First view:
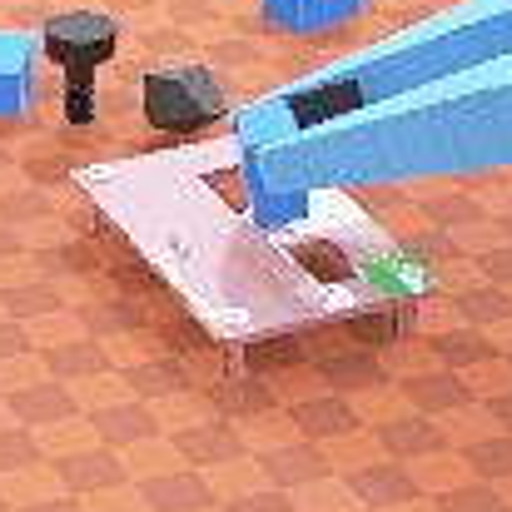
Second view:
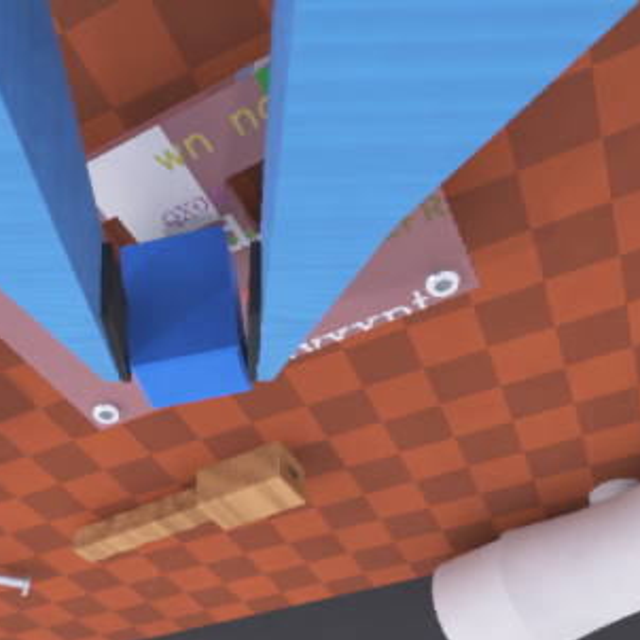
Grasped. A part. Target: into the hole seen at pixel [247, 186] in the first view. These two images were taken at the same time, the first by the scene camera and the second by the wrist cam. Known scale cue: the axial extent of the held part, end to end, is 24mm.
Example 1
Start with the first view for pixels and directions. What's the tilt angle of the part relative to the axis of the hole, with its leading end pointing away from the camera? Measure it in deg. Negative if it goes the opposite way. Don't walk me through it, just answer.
6
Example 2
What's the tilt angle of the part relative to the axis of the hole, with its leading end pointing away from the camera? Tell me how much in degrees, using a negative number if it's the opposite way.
6
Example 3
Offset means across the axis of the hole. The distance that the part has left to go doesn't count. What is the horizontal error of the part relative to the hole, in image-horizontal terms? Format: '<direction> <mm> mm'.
right 7.6 mm
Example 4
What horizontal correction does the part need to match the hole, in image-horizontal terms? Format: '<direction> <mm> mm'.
left 7.6 mm
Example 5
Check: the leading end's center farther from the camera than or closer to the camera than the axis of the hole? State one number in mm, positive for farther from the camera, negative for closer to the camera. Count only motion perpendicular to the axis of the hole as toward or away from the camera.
-15.7
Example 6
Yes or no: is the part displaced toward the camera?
Yes
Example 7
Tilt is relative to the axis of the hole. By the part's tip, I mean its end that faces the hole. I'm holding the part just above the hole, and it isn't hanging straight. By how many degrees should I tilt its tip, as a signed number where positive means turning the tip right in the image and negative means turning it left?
-10°
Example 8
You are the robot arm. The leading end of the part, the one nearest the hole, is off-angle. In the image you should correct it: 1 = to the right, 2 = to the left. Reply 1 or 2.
2
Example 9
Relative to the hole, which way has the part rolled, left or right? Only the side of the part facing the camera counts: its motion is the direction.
Left
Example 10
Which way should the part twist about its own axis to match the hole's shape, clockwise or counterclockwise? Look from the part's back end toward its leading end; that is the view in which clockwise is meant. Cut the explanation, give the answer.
Counterclockwise
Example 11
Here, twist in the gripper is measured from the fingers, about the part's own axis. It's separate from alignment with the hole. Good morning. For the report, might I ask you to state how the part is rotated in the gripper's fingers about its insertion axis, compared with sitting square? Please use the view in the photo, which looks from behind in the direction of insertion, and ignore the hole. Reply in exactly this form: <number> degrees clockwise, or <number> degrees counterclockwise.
10 degrees counterclockwise
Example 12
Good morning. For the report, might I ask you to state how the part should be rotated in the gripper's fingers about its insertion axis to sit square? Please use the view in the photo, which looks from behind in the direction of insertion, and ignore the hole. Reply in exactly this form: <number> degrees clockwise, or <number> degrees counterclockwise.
10 degrees clockwise
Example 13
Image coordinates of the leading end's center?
(278, 205)
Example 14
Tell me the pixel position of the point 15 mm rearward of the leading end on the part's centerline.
(269, 154)
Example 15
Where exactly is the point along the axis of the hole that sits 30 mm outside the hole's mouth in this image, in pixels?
(252, 77)
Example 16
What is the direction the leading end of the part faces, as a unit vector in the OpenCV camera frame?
[0.19, 0.74, 0.64]
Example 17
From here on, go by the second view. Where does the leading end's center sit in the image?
(180, 258)
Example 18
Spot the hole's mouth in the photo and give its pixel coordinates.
(95, 277)
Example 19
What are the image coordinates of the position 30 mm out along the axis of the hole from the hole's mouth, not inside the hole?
(83, 406)
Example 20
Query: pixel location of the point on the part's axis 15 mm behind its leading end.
(188, 333)
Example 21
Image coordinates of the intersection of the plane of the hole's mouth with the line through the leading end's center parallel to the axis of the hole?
(180, 242)
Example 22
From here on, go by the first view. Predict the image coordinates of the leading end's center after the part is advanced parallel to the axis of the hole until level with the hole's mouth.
(277, 220)
